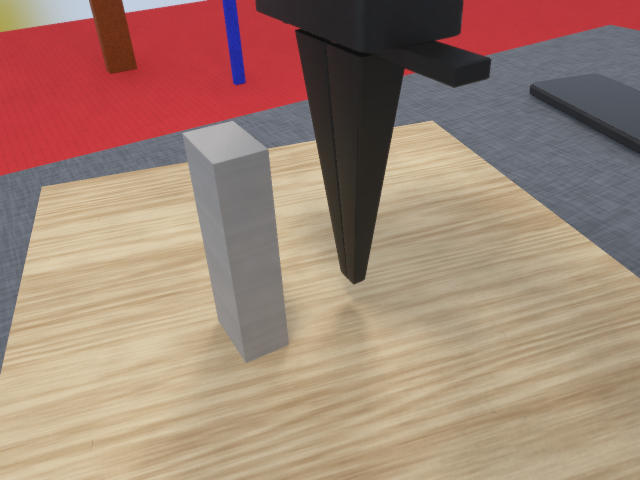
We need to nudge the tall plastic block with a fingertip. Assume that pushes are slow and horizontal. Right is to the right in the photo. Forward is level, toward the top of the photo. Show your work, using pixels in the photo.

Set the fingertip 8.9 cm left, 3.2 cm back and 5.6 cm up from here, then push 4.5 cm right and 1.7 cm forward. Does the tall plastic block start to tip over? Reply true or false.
Center of mass: [239, 247]
Path: [104, 217] to [235, 189]
The push is 6.8 cm up, and the edge of the base is 1.2 cm past the center of mass.
Tipping takes table friction over about 0.2, and most tables have more.
Answer: true
